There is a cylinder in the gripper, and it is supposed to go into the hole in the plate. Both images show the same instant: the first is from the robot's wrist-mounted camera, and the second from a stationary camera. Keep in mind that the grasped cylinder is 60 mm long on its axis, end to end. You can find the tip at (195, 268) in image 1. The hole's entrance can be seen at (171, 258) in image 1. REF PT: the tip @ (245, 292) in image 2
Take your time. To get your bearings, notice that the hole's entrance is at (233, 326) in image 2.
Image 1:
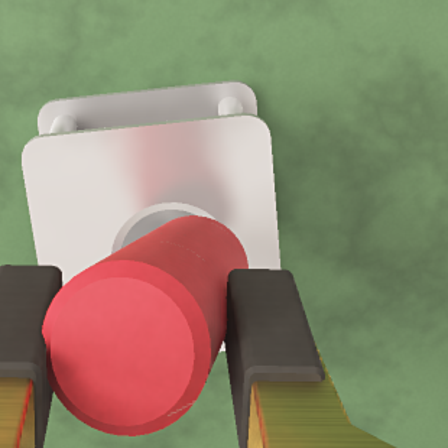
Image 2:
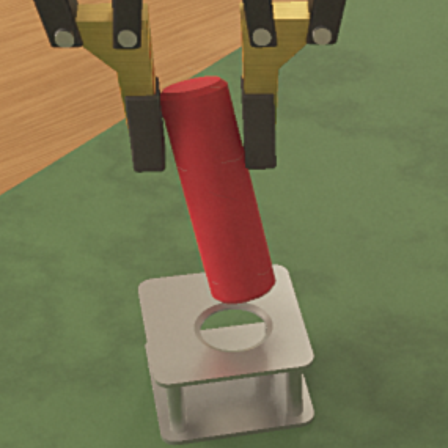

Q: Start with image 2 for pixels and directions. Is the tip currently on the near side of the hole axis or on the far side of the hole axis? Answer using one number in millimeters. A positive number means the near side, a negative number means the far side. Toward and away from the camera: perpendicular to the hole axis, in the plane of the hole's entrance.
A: -3.0
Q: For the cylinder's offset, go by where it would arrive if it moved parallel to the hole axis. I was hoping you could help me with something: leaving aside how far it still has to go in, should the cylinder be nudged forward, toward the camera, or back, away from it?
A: forward
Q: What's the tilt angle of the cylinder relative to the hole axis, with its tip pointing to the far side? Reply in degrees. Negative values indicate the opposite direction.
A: -19.0
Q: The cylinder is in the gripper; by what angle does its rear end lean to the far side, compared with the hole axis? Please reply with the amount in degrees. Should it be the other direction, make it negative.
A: 19.0
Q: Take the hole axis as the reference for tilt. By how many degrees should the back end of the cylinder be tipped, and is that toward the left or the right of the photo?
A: 10.6°, toward the right.
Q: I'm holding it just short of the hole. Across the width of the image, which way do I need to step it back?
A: To the left.
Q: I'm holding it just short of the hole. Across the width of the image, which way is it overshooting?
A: To the right.
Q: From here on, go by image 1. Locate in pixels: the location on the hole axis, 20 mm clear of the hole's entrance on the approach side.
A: (174, 314)
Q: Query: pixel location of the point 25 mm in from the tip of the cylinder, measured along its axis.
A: (172, 293)
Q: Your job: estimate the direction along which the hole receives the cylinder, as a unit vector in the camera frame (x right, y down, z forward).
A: [-0.01, -0.28, 0.96]
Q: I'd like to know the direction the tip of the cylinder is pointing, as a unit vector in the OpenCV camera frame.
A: [0.17, 0.04, 0.98]
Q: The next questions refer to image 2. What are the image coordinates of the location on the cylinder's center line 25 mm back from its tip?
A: (223, 209)
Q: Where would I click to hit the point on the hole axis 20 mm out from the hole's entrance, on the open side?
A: (229, 271)
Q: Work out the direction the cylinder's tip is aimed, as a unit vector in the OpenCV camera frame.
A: [0.17, 0.87, 0.46]
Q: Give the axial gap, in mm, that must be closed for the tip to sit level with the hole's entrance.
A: 9.8 mm
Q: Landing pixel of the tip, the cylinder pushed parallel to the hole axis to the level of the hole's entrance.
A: (246, 319)
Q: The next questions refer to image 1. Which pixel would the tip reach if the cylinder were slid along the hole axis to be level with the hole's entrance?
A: (193, 244)
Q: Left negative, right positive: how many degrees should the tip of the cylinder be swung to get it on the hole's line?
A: -9.0°
